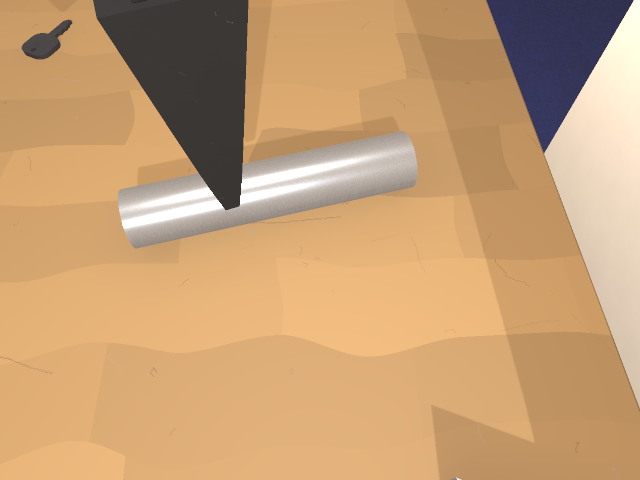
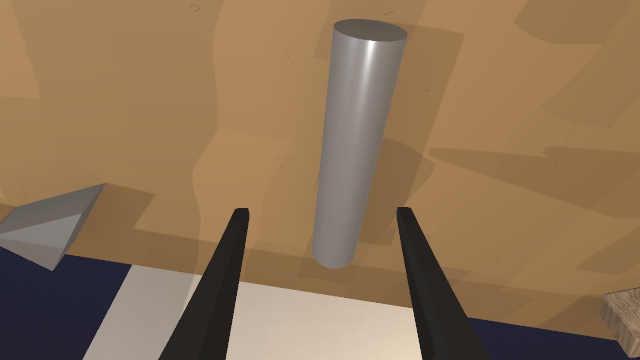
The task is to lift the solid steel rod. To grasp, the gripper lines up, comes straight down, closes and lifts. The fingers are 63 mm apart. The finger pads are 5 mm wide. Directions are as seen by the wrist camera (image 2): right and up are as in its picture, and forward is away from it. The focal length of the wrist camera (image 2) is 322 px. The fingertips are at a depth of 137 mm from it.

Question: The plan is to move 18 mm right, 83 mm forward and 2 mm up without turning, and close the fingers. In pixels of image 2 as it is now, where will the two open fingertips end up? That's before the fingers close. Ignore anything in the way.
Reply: [301, 196] and [393, 195]

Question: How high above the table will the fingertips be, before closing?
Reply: 15 mm

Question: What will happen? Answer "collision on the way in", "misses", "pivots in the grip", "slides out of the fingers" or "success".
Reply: pivots in the grip
